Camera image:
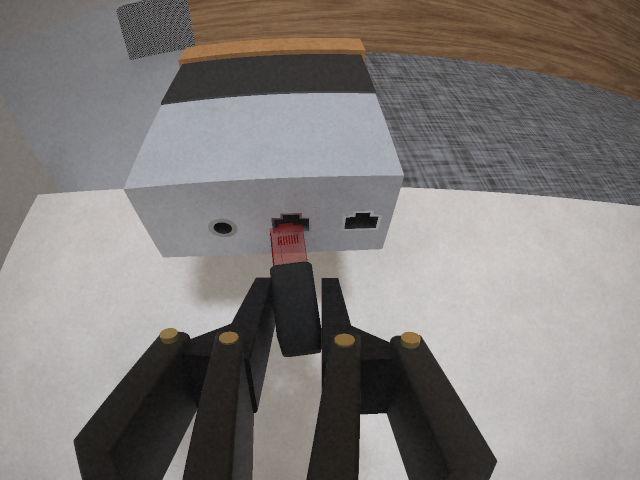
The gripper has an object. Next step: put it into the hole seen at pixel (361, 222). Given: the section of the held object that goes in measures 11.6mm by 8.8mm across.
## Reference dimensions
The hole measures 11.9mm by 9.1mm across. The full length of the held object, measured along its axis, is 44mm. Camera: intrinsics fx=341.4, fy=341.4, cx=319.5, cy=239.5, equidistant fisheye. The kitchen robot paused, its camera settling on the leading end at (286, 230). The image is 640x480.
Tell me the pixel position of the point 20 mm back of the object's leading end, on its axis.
(292, 282)

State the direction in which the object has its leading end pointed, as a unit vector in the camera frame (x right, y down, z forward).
[-0.14, -0.89, 0.43]

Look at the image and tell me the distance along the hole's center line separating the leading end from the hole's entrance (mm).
1.1

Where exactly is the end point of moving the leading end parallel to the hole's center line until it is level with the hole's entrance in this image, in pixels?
(286, 228)

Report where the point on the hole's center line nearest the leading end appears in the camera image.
(361, 225)

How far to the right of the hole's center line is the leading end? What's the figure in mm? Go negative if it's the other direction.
-27.1

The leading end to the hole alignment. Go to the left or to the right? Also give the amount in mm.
27.1 mm right

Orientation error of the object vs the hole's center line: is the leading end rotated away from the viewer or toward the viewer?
toward

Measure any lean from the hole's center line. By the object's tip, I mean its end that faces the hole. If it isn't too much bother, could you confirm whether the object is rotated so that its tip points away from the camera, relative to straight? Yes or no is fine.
No

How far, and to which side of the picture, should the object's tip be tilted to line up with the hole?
4° to the right

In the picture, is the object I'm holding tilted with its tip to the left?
Yes
